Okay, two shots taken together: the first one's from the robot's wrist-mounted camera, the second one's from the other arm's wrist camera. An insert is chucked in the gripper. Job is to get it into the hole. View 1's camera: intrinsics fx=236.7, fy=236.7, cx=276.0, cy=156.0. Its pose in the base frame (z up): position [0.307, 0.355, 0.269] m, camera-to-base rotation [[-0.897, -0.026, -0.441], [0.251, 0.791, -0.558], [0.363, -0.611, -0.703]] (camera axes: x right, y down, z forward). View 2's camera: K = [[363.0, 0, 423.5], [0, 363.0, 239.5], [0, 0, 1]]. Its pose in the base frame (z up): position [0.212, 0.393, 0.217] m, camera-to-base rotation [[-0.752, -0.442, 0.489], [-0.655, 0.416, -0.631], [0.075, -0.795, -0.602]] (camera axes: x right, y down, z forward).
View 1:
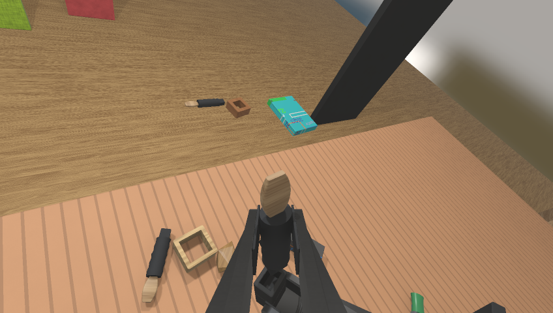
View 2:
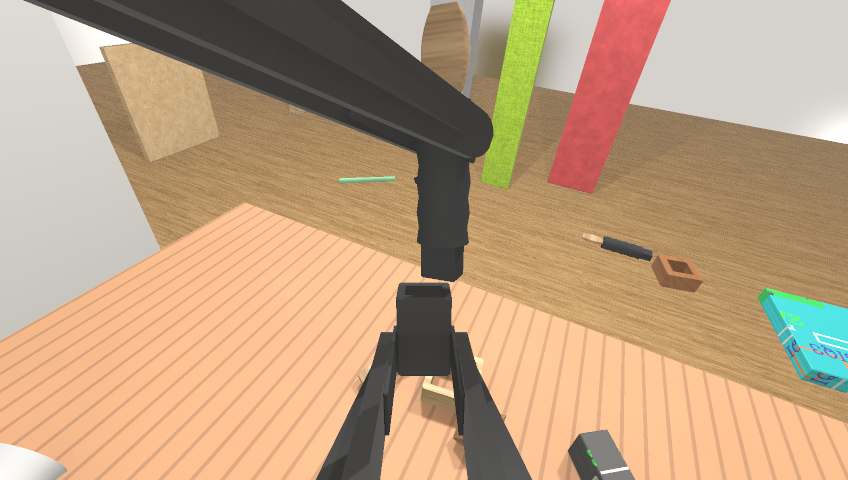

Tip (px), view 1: x=275, y=265
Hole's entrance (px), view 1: x=270, y=277
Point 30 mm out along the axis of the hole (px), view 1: x=269, y=247
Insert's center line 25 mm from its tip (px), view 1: x=275, y=239
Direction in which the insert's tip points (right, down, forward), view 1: [0.00, 0.76, 0.65]
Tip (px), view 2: x=442, y=275
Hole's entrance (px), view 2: x=424, y=289
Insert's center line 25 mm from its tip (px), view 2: x=443, y=183
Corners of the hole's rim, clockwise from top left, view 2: x=406, y=285, x=441, y=285, x=442, y=294, x=405, y=294
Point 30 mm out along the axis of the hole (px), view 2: x=424, y=180
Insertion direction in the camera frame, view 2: [0.00, 0.97, 0.25]
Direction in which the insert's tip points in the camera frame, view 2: [0.00, 0.97, 0.25]
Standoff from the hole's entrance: 4.1 mm
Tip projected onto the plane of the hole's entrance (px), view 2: x=441, y=290
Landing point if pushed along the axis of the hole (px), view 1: x=275, y=269
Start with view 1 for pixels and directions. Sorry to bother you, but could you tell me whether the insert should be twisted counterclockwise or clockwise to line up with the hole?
Counterclockwise
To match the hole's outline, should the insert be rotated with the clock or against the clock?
against
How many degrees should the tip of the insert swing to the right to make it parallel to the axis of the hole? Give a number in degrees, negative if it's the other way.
0
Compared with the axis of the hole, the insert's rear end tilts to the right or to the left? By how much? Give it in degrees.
0°
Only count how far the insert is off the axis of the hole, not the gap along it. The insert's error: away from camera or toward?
Away from the camera.
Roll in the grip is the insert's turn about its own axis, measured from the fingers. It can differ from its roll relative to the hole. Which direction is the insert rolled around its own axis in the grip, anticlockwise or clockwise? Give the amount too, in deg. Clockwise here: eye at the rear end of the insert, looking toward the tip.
Anticlockwise, 31°
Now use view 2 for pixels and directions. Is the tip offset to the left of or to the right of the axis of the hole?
Right
